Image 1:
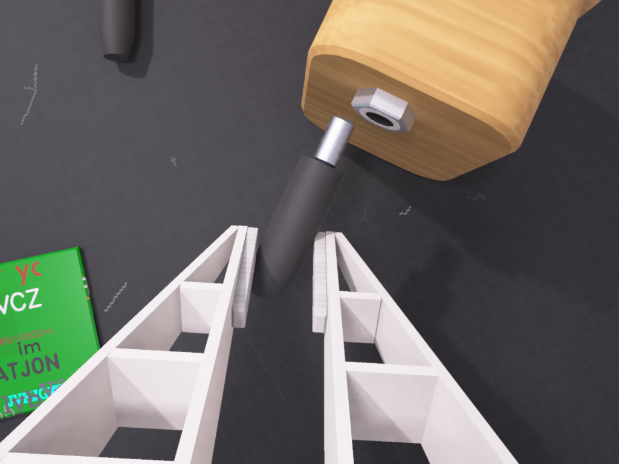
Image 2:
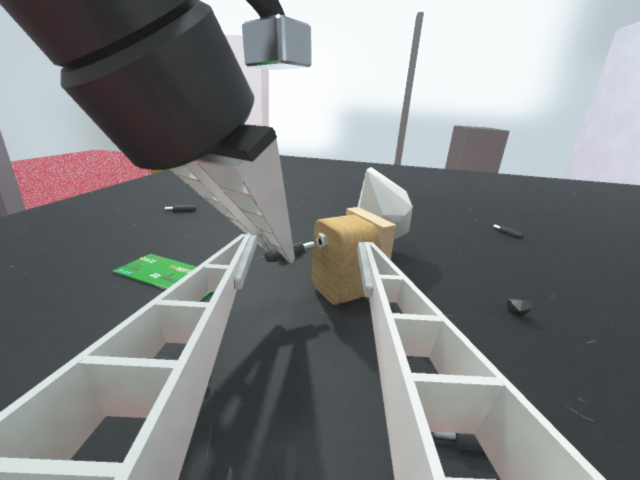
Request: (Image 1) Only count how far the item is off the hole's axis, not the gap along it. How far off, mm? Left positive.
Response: 7 mm

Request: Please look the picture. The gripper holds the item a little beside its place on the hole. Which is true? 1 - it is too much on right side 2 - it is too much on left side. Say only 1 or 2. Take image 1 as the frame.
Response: 2

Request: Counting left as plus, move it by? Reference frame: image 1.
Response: -7 mm

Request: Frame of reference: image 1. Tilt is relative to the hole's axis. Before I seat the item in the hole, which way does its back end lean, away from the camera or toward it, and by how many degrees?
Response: Away from the camera, by 5 degrees.

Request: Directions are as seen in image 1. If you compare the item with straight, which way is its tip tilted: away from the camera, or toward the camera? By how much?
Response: Toward the camera, 5 degrees

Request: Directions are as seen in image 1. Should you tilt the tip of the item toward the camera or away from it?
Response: away

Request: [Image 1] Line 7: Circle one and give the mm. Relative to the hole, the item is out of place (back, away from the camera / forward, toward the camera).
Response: Back, away from the camera, 5 mm

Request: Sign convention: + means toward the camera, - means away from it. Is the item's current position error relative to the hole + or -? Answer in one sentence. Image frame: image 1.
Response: The error is -.

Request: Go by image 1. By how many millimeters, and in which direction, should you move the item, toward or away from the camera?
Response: 5 mm toward the camera
